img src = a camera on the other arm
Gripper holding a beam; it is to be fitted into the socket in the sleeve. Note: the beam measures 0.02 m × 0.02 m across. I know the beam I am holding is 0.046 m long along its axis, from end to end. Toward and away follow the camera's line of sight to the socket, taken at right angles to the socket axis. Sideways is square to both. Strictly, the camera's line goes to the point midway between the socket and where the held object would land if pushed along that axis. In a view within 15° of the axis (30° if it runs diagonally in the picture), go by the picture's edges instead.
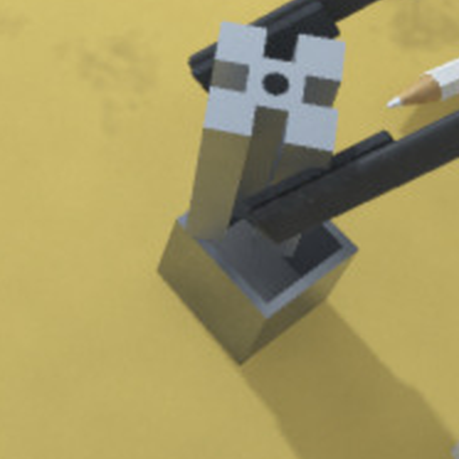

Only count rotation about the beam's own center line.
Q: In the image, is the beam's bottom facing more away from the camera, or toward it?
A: away
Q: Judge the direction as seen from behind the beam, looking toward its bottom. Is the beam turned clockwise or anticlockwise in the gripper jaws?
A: clockwise
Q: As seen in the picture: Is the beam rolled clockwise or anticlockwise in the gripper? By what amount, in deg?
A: 26° clockwise
